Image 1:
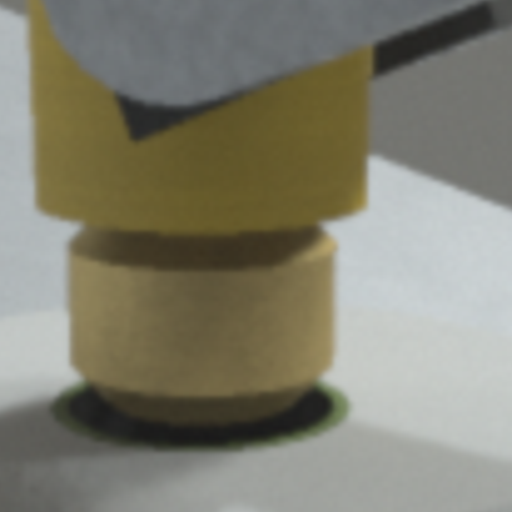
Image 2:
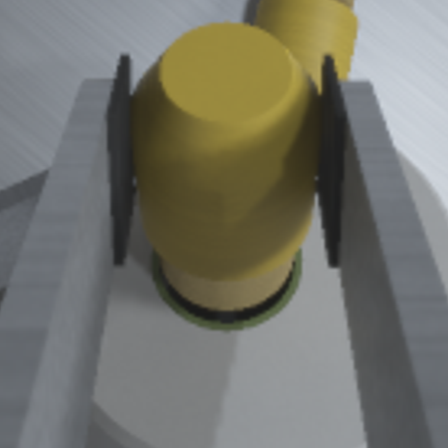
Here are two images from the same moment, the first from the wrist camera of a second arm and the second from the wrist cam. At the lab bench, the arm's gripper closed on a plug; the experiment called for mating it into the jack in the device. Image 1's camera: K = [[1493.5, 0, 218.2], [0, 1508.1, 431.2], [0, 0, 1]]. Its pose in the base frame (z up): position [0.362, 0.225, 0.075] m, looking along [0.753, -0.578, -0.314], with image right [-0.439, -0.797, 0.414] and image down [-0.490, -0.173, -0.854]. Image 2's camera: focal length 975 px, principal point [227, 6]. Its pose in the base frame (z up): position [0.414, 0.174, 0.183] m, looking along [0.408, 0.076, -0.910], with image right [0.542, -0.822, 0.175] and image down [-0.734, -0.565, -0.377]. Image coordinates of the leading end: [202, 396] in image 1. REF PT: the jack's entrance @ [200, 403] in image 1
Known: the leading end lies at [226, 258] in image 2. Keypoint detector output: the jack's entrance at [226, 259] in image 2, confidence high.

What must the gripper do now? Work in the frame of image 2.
It's lined up and straight, so push it straight in.
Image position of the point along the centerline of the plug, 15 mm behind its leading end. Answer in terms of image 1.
[201, 187]
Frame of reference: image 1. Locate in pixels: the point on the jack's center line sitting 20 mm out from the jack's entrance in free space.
[199, 122]
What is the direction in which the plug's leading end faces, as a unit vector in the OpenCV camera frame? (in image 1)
[0.00, 0.95, 0.31]
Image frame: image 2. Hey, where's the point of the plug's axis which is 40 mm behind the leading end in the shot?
[226, 71]
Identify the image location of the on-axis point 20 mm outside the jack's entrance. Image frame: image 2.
[226, 177]
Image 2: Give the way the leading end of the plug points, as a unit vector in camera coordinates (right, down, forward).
[0.00, 0.71, 0.71]
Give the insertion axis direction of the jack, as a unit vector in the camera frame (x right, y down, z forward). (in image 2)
[0.00, 0.71, 0.71]
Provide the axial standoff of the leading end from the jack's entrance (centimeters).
0.06 cm
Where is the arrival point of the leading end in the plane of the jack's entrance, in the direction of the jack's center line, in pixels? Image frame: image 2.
[226, 260]
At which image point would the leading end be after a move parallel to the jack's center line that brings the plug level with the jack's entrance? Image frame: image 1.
[202, 404]
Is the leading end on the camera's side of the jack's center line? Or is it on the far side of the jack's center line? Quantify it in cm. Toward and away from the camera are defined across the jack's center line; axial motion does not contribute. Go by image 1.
camera's side, 0.01 cm
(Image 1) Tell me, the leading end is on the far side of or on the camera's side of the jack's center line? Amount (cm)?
camera's side, 0.01 cm
